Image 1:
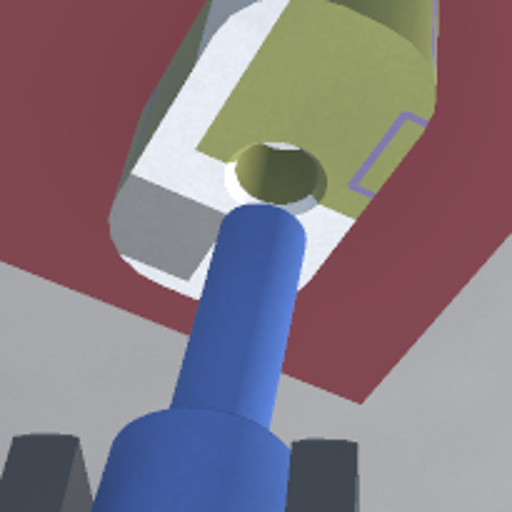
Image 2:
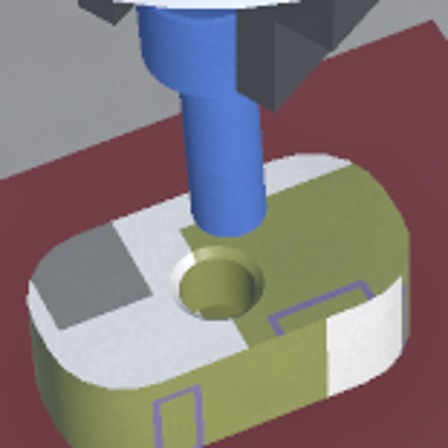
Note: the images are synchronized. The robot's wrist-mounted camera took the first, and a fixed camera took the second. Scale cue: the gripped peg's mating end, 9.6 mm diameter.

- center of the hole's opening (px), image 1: [275, 180]
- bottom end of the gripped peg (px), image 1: [263, 235]
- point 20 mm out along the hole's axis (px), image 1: [254, 307]
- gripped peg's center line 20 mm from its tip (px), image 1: [228, 380]
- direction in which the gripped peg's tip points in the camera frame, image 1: [0.10, -0.57, 0.81]
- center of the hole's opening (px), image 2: [217, 283]
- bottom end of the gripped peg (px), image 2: [228, 208]
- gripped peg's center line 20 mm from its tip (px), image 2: [219, 102]
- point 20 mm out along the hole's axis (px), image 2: [212, 185]
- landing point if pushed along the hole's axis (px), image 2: [231, 268]
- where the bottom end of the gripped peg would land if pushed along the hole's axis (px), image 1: [275, 160]
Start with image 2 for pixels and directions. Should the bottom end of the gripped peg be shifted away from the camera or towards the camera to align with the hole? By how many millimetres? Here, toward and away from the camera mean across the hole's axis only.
2.3 mm towards
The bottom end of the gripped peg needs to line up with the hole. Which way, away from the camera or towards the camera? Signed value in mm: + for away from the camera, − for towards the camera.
-2.3
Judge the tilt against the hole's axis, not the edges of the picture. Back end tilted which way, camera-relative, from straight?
Away from the camera.
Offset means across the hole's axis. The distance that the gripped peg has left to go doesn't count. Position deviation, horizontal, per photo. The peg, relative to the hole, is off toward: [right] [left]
Right
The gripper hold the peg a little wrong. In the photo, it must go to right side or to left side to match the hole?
Left side
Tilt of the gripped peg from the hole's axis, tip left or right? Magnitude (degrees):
2 degrees right
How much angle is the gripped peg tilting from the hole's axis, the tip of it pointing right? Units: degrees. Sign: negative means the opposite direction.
2
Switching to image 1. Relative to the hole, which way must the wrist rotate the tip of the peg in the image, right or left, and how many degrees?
Left, 3 degrees
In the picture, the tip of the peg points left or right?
right
